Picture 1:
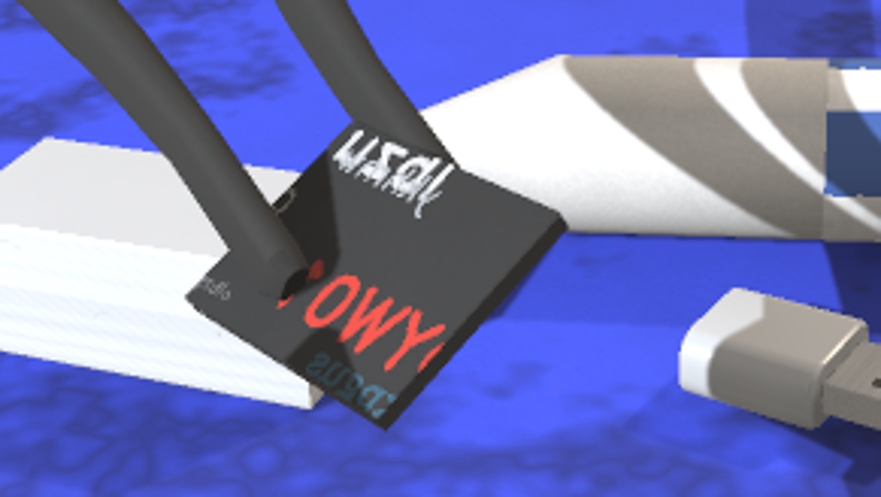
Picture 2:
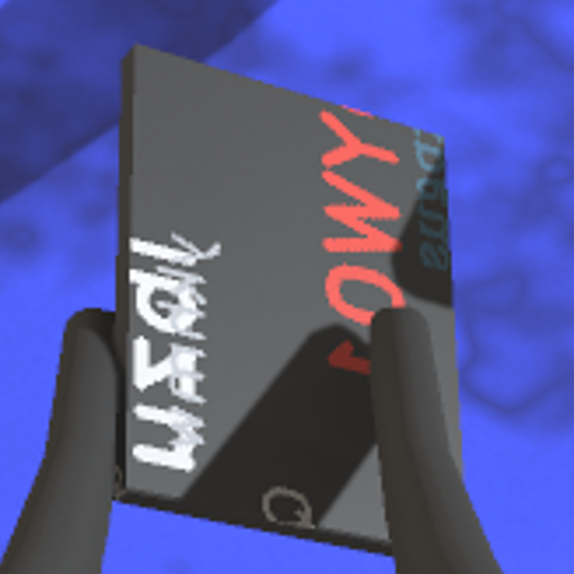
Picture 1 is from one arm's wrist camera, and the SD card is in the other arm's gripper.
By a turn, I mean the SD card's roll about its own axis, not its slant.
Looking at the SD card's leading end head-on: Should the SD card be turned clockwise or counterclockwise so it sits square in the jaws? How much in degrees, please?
clockwise, 28.3 degrees
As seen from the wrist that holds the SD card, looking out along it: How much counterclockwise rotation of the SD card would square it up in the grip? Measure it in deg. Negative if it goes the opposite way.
28.3
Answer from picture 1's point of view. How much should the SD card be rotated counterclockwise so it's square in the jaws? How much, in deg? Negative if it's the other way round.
-28.3
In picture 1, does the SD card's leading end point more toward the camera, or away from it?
toward
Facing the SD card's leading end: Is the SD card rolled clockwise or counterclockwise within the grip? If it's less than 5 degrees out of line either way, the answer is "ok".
counterclockwise
